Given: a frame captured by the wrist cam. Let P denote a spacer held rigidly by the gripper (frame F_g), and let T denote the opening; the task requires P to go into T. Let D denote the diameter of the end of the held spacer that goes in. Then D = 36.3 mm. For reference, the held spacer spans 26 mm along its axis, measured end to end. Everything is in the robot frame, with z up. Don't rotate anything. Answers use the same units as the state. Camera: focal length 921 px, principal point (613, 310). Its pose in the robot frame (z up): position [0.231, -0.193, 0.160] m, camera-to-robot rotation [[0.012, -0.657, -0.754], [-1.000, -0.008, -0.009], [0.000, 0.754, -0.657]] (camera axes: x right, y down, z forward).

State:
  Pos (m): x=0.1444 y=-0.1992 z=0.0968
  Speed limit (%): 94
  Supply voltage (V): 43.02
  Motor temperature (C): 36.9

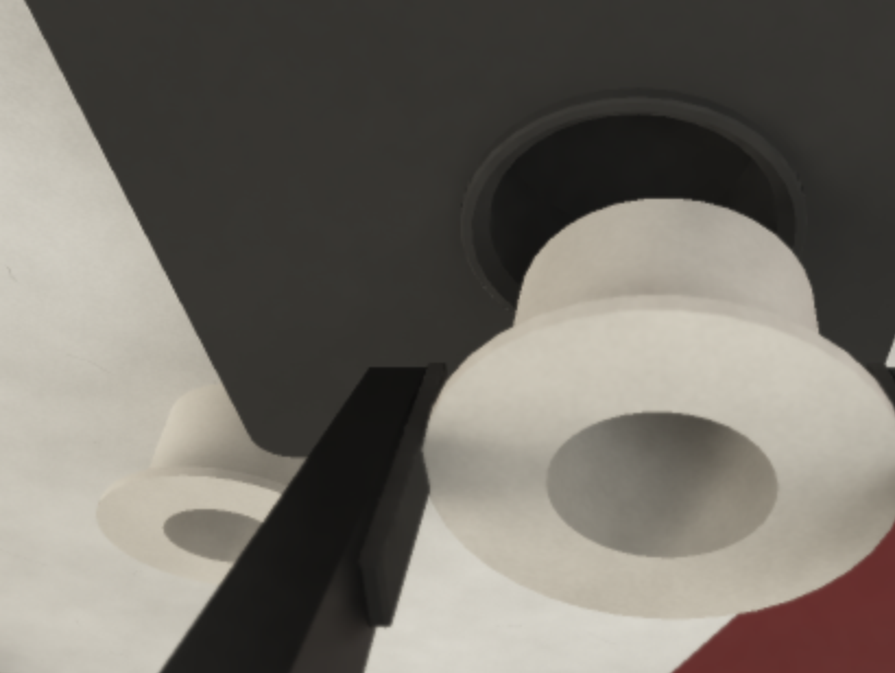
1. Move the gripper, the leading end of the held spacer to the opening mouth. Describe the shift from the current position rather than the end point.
x=0.0036 y=0.0039 z=-0.0100
